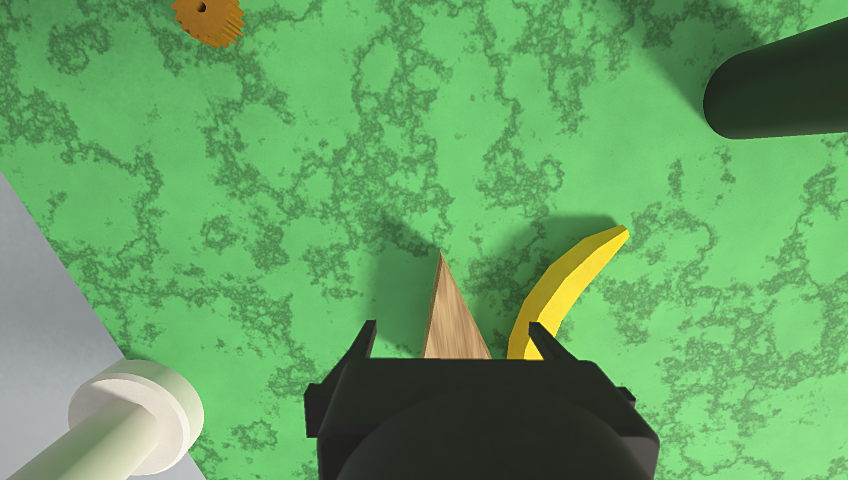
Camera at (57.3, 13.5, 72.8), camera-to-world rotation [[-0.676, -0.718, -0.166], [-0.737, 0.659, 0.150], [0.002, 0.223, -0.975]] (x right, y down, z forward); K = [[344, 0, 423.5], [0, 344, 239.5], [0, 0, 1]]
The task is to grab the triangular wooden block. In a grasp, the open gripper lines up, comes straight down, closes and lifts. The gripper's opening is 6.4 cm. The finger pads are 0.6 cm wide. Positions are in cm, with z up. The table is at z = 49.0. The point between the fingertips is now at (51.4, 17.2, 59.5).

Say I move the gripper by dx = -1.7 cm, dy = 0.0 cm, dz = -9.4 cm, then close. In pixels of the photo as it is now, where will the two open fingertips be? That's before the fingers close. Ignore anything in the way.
(411, 279) and (503, 280)

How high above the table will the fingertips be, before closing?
1.1 cm

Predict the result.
It's held firmly, and lifts cleanly.

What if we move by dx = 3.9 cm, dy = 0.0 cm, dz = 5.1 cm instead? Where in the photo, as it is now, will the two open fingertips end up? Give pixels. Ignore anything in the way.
(244, 316) and (493, 319)

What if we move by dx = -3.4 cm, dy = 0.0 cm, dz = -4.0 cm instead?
(429, 333) and (545, 335)

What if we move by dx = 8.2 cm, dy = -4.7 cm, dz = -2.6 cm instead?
(329, 101) and (476, 104)

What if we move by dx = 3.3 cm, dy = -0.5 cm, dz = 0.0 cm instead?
(328, 262) and (486, 264)
